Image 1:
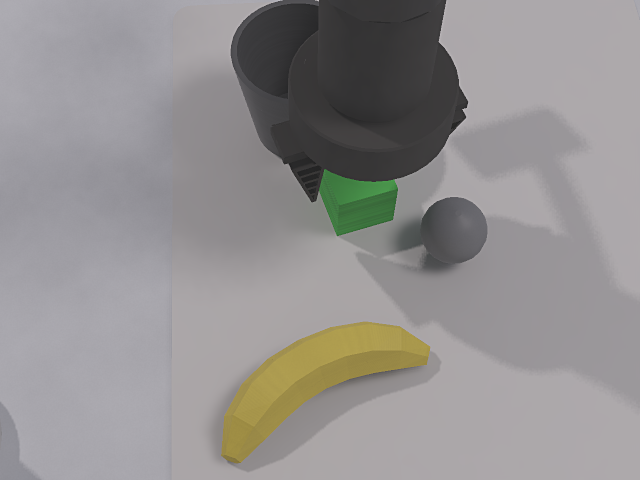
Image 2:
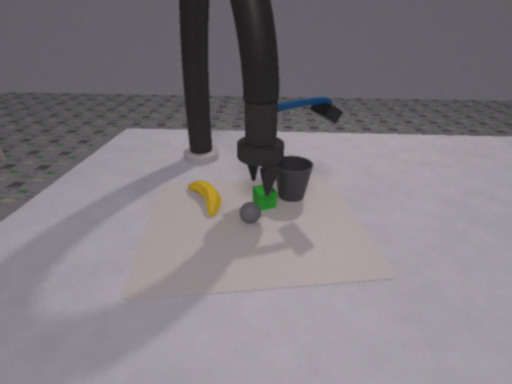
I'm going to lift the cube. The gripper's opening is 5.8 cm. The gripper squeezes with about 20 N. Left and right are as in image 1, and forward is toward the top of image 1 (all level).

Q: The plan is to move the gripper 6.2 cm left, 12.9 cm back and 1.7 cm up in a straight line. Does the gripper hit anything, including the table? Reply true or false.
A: false
